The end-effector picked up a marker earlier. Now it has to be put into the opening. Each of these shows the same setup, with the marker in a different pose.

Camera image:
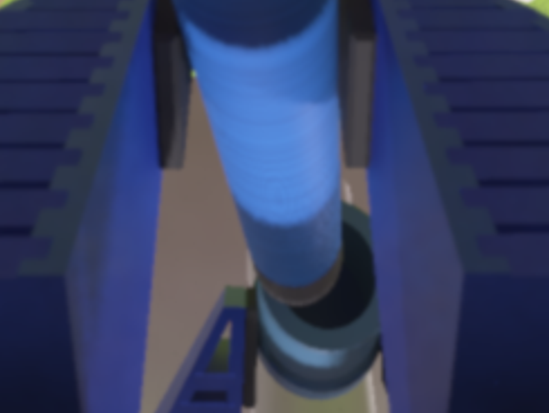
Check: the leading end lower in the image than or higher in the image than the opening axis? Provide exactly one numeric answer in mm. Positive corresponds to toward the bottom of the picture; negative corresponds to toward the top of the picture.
-2.1

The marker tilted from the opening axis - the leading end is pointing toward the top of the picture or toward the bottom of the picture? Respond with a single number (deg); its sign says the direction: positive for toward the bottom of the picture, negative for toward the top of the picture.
0
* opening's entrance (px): (326, 271)

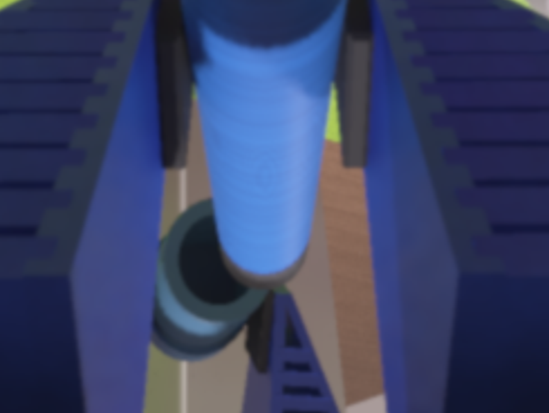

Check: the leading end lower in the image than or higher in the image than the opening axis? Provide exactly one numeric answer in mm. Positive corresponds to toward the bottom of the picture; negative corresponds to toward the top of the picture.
4.3

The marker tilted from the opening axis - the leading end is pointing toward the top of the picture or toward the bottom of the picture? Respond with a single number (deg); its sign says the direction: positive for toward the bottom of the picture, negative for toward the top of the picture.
0
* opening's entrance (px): (218, 258)

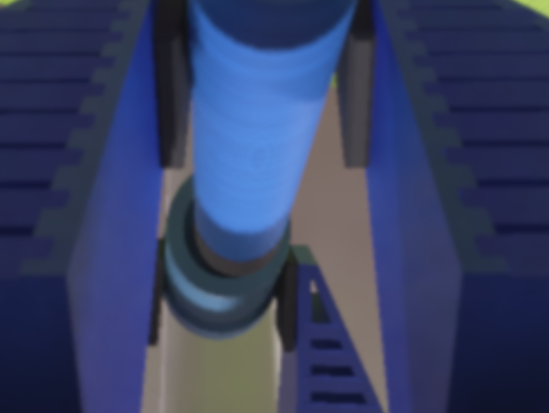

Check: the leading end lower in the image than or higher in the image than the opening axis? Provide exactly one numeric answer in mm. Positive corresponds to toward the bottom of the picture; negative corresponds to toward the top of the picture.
2.4

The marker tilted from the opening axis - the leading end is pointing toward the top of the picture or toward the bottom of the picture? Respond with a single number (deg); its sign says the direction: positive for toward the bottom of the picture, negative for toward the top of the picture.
0
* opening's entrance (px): (228, 226)

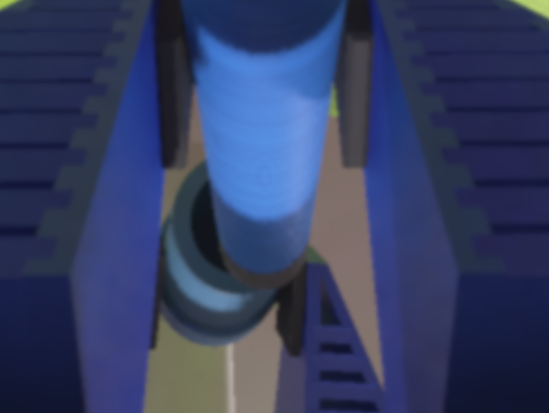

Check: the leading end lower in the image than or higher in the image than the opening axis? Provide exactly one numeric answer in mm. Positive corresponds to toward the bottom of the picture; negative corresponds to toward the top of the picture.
3.2
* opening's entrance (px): (238, 219)

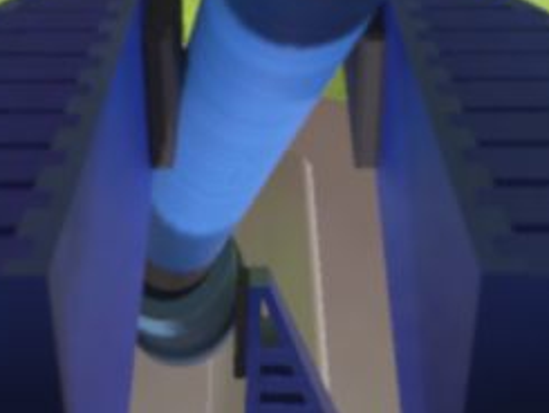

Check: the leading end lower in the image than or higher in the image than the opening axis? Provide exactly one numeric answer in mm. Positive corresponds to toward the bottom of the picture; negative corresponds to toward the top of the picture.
1.0

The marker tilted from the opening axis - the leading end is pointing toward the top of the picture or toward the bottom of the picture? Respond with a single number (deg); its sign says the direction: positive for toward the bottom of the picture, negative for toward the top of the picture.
0
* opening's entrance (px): (168, 247)

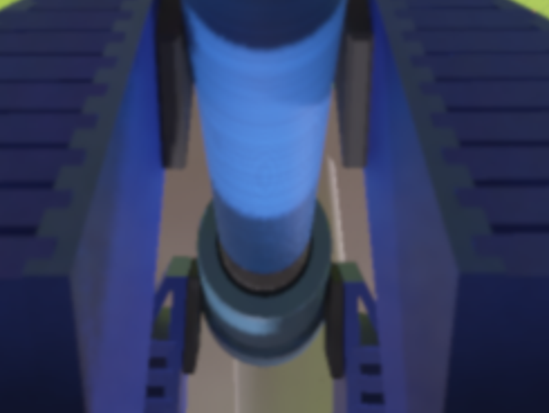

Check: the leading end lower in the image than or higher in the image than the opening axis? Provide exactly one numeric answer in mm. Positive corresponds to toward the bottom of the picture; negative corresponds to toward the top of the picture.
0.0

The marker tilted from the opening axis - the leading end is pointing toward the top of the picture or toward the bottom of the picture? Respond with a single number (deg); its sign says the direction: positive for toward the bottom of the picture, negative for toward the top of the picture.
0
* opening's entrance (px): (264, 241)
